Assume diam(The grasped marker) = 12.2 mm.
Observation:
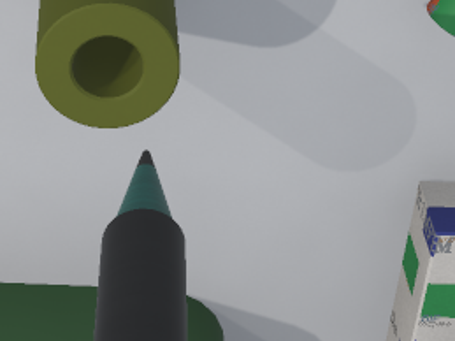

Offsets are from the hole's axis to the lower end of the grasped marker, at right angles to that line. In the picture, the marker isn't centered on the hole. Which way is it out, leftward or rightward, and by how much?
Rightward, 6.1 mm

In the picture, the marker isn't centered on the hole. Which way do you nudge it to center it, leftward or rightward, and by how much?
Leftward, 6.1 mm

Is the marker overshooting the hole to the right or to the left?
right

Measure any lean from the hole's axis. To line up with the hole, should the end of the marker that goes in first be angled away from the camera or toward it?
toward

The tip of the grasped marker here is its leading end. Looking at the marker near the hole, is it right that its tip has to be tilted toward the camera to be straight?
Yes

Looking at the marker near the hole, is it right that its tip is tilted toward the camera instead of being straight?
No

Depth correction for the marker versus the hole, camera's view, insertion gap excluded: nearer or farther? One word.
farther

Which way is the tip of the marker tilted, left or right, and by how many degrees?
Right, 2 degrees

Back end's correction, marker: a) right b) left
a

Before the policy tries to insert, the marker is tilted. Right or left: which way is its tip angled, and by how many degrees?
Right, 2 degrees
